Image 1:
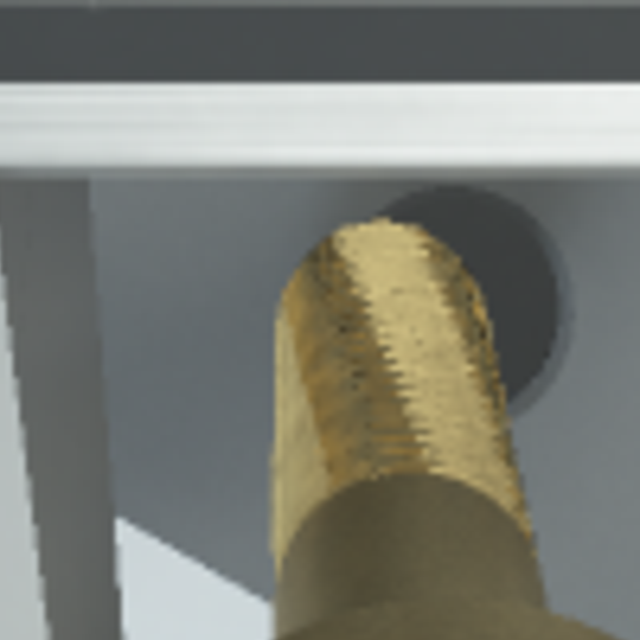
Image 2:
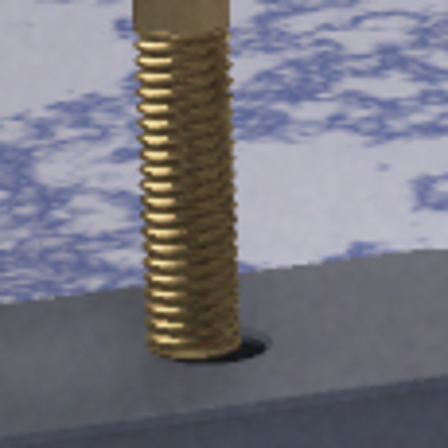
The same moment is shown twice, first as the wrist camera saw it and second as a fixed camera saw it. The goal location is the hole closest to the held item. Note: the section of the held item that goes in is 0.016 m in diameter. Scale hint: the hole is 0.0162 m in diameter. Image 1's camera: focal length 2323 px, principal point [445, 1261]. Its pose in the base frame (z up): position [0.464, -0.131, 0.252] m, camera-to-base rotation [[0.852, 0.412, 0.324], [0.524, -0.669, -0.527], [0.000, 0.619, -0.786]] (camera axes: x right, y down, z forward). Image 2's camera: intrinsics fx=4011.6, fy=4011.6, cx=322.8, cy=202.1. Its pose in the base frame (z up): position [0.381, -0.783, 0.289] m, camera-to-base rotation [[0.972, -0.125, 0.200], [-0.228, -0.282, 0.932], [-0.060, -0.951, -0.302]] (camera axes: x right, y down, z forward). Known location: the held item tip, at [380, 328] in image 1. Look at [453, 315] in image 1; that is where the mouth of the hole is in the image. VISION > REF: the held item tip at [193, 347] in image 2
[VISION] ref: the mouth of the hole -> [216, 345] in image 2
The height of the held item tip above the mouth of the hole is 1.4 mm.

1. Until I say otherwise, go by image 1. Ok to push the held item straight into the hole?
No. Swing the held item's rear end 3° left, pivoting on its tip. Move the held item 5.4 mm right and 0.8 mm to the near side. Then slide it straight in.
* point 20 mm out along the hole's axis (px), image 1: [454, 402]
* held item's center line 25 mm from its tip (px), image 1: [392, 439]
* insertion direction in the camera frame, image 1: [0.00, -0.62, 0.79]
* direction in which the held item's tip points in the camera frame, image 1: [-0.05, -0.61, 0.79]
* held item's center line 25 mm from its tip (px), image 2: [188, 198]
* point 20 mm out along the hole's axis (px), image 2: [208, 229]
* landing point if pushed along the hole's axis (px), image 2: [194, 355]
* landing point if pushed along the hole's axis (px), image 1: [381, 322]
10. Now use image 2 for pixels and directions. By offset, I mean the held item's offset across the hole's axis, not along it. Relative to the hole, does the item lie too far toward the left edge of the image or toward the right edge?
It lies too far toward the left edge.
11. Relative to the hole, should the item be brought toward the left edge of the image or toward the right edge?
It should be brought toward the right edge.
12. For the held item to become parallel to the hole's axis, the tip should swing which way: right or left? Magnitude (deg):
2° right
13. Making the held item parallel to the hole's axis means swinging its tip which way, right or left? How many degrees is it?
2° right
